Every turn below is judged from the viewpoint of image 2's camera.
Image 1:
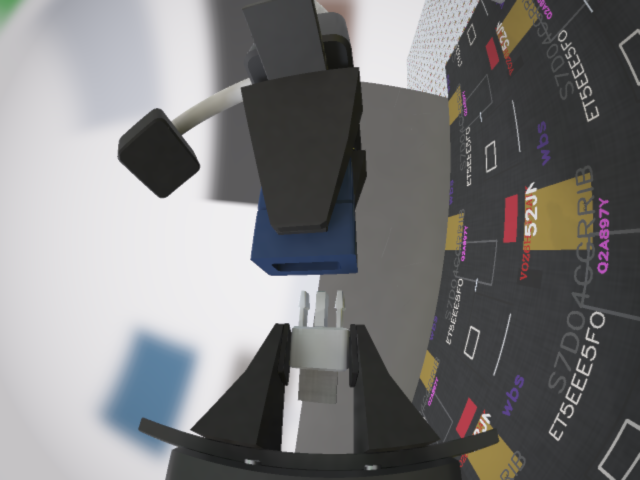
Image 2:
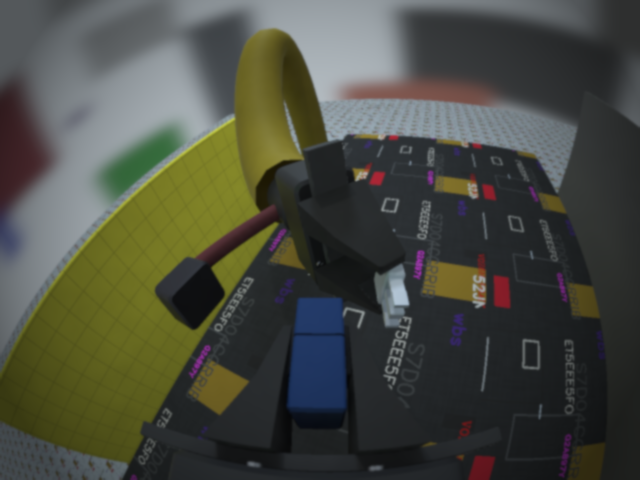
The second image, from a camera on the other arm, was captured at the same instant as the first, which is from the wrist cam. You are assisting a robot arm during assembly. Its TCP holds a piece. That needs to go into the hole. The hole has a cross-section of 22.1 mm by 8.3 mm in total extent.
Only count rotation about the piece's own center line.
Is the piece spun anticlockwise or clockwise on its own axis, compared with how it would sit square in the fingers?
clockwise
